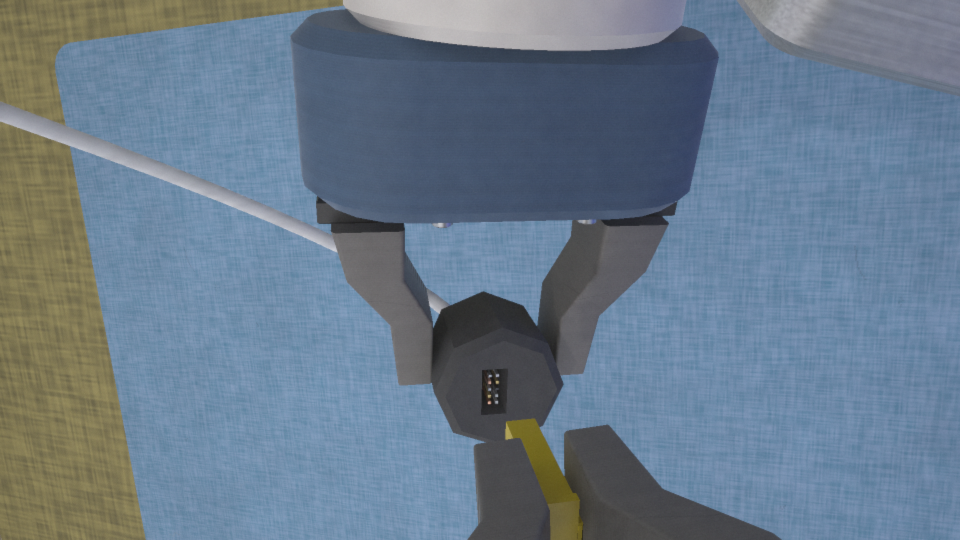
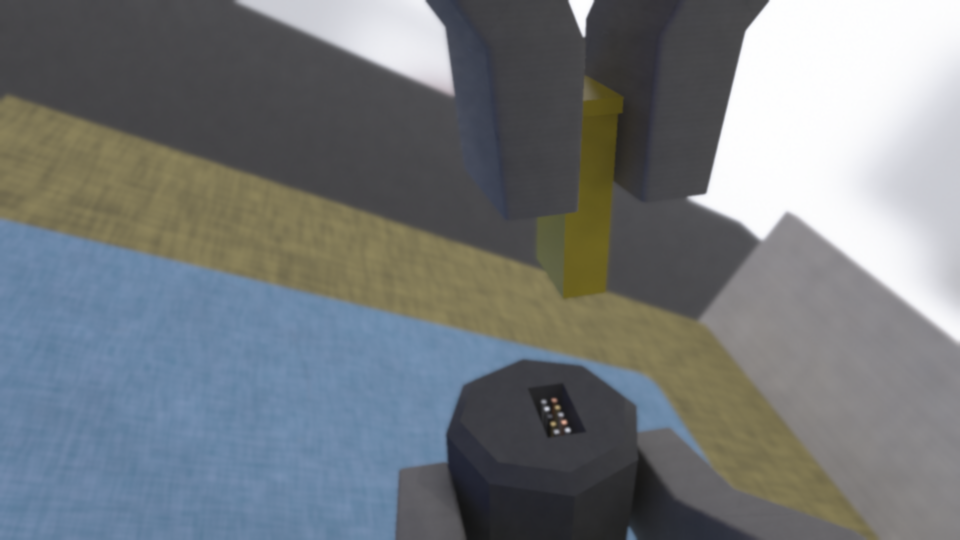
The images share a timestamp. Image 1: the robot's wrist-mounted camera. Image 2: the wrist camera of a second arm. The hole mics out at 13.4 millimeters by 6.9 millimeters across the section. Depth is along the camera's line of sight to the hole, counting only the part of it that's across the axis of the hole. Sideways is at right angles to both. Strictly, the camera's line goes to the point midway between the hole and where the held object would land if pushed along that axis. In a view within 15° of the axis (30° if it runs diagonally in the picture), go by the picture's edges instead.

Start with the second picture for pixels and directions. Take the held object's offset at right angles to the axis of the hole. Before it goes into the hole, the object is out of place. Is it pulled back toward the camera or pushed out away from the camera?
Pulled back
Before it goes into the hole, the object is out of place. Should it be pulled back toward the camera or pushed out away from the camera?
Pushed out
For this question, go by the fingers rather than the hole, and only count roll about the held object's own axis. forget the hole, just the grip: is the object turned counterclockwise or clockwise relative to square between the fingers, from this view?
clockwise
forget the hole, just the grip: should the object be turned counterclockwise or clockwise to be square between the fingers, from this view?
counterclockwise
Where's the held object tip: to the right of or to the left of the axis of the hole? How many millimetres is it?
1.1 mm right
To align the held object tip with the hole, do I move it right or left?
left
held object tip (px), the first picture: (519, 444)
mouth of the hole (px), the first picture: (494, 392)
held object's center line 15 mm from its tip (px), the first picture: (538, 487)
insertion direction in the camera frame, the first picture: [-0.17, -0.31, 0.93]
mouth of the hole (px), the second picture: (555, 409)
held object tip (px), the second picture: (569, 276)
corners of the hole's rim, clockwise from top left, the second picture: (527, 387), (563, 382), (586, 432), (547, 438)
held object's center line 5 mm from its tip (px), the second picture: (570, 247)
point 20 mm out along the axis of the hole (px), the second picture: (560, 314)
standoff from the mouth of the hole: 28.6 mm
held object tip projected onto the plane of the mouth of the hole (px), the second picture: (561, 419)
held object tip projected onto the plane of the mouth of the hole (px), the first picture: (493, 382)
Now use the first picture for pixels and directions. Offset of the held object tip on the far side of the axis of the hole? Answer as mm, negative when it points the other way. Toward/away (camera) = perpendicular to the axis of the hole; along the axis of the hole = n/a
-2.6
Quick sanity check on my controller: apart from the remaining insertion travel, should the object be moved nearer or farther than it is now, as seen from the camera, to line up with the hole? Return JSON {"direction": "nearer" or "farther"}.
{"direction": "farther"}
